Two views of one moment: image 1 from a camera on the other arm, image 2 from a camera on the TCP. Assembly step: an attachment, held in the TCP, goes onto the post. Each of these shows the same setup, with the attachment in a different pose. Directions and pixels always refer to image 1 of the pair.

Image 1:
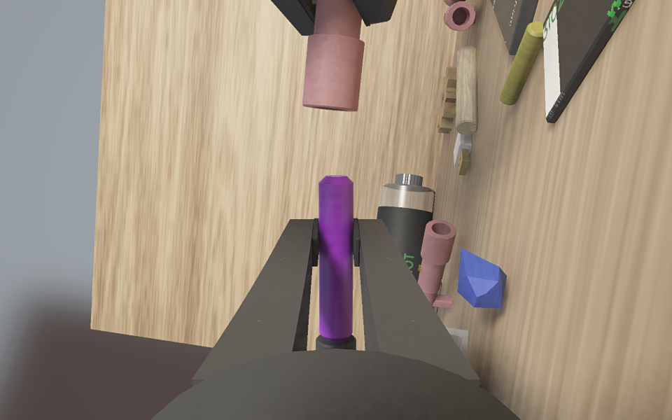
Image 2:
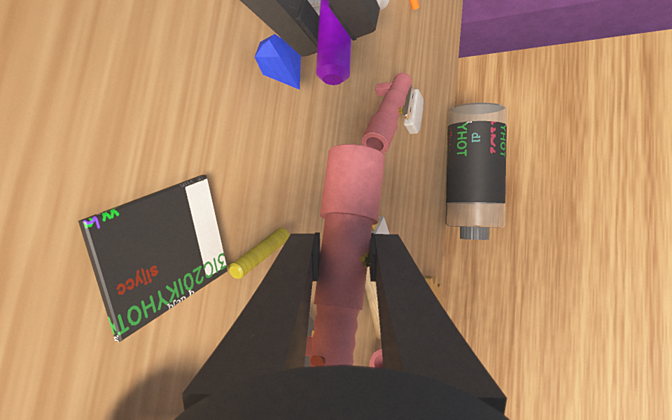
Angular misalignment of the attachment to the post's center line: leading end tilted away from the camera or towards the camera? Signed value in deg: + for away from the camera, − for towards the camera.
0
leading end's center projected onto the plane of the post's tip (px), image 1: (330, 172)
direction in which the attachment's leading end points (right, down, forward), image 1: [-0.10, 0.98, 0.15]

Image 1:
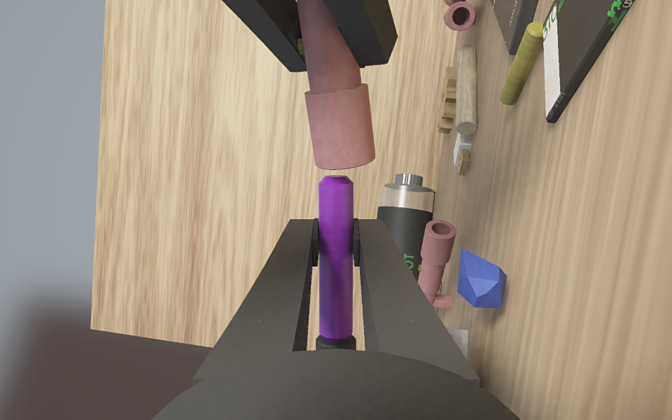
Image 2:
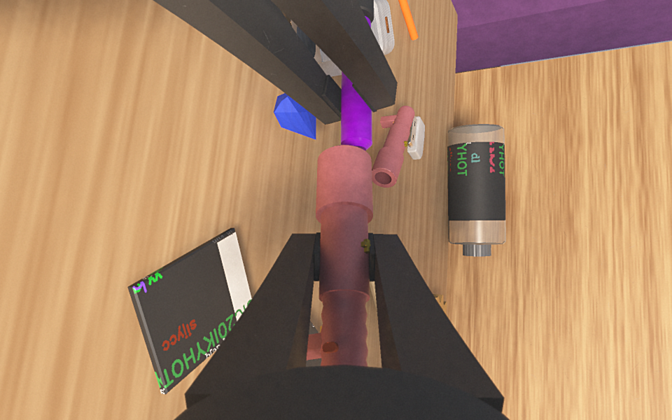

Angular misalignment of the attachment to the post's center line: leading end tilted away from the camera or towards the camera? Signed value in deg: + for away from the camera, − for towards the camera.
12
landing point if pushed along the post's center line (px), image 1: (345, 176)
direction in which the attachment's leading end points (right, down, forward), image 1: [0.13, 0.93, 0.34]

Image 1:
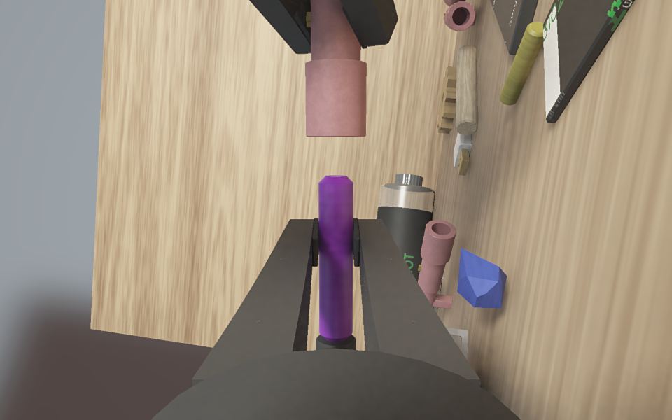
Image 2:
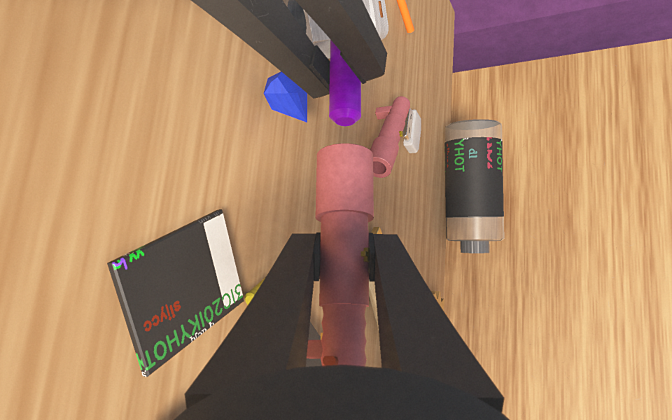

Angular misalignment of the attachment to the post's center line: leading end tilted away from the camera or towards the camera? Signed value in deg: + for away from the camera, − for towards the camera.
0
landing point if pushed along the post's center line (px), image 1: (335, 175)
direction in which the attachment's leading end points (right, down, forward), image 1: [0.00, 0.99, 0.15]

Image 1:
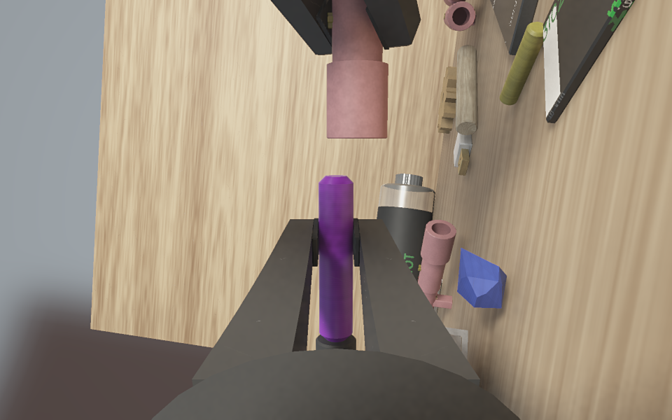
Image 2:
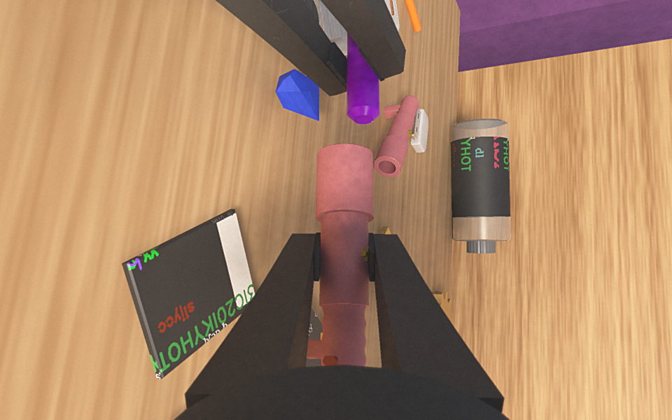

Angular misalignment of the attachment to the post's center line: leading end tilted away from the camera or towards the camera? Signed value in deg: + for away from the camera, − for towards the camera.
0
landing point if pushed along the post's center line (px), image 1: (356, 176)
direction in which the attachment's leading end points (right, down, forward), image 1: [0.00, 0.99, 0.15]

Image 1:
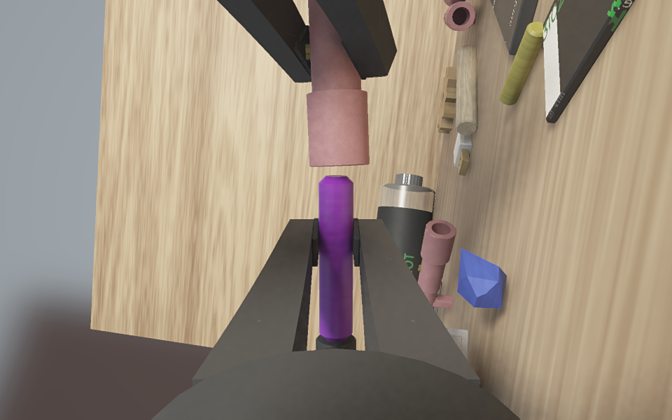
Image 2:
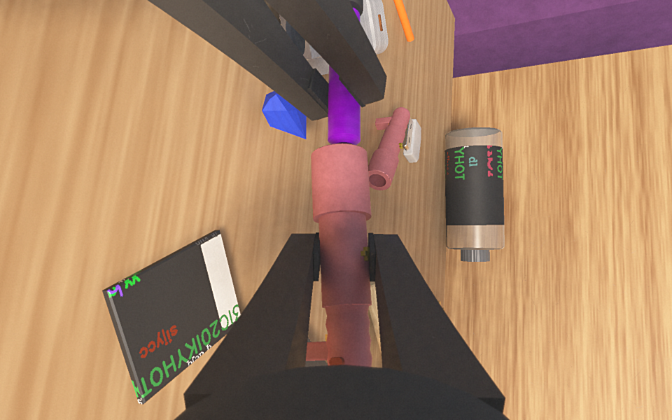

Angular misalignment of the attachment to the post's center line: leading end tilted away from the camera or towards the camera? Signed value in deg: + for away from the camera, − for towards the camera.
-2
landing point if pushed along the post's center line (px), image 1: (339, 176)
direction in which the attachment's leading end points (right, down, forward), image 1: [0.04, 0.99, 0.11]
